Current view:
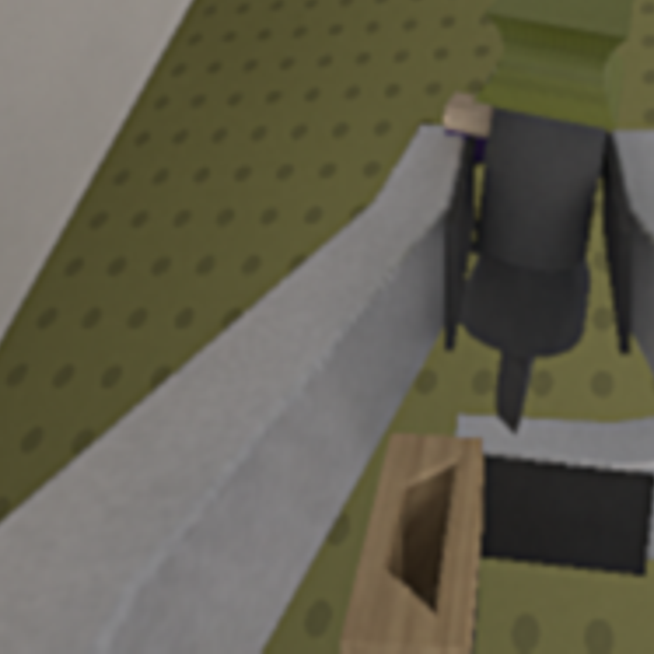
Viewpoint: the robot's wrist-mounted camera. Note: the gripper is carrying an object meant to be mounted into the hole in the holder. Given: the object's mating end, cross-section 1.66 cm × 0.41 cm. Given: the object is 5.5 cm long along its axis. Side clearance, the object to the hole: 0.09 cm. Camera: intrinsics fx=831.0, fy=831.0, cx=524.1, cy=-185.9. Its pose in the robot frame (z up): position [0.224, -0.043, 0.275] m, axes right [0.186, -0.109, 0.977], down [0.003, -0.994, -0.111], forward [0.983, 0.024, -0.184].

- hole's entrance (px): [422, 524]
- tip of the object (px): [512, 400]
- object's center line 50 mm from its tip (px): [562, 37]
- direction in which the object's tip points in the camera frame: [-0.14, 0.99, 0.02]
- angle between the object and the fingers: 89°
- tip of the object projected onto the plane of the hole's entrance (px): [511, 433]
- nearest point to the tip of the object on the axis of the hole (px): [423, 487]

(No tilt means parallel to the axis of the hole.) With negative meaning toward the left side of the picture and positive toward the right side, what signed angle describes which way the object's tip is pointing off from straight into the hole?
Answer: -6°

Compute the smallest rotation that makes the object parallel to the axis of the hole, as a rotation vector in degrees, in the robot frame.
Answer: [-6, 0, 0]

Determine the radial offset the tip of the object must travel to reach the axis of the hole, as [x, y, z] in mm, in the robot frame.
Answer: [-16.5, 1.1, -7.3]

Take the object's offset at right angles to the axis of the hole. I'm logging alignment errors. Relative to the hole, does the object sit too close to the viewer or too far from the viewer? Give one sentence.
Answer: It sits too far from the viewer.

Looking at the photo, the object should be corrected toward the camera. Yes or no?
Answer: Yes

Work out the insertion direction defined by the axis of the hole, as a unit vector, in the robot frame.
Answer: [0.00, -0.99, -0.15]

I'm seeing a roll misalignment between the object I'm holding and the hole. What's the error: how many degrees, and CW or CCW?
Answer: 8° CW
